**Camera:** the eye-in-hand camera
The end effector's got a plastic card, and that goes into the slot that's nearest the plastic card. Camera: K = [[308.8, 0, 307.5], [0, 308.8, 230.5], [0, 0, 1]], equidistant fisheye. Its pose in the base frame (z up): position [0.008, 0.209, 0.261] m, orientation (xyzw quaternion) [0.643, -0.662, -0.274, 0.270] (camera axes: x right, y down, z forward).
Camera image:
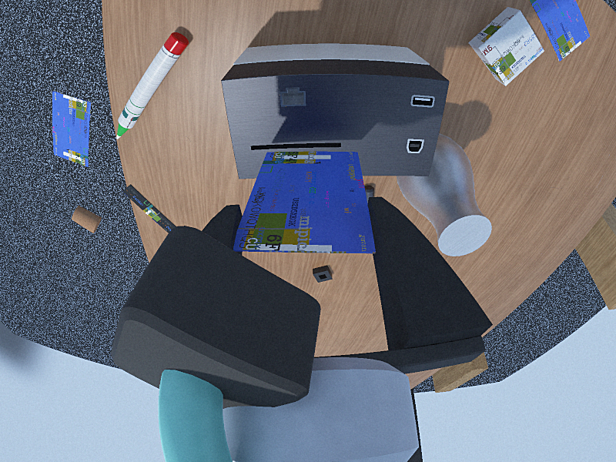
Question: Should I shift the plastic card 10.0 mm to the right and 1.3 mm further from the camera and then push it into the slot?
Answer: No. That move goes the wrong way. Tilt the plastic card's tail end 4° to the right and 6° further from the camera, pivoting on its tip. Shift the plastic card 10.0 mm to the left and 1.3 mm further from the camera. Then push it straight in.
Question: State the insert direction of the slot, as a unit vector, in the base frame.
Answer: [0.00, 0.00, -1.00]
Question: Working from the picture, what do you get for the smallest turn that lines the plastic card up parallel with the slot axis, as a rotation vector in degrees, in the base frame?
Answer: [3, -6, 0]
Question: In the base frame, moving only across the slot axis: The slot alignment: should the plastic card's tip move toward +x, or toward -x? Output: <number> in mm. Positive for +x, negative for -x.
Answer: -0.9
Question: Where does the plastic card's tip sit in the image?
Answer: (312, 152)
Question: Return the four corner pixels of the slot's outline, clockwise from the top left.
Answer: (250, 145), (341, 142), (340, 147), (251, 150)
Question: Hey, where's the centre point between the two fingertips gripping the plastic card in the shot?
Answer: (304, 209)
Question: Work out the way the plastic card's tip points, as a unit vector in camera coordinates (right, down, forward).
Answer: [0.05, -0.63, 0.77]
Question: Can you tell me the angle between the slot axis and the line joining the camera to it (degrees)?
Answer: 30°
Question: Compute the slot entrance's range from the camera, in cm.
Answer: 19.4 cm
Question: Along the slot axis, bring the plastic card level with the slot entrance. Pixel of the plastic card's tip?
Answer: (311, 144)
